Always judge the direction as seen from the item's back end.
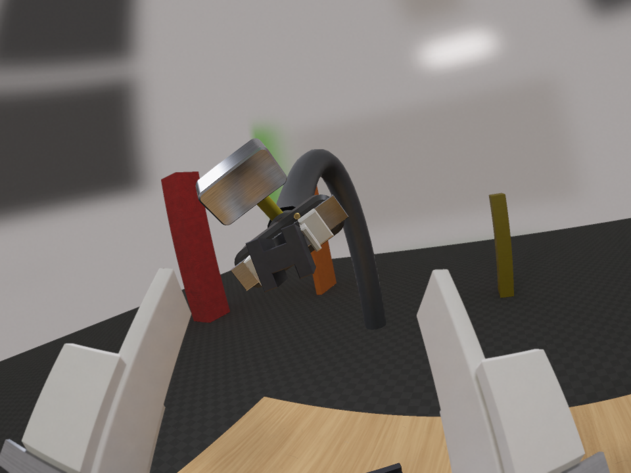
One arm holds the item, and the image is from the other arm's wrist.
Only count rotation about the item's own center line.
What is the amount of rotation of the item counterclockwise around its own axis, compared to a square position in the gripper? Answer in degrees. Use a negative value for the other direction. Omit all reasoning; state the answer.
14
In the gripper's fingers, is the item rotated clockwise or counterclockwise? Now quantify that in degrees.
14° counterclockwise
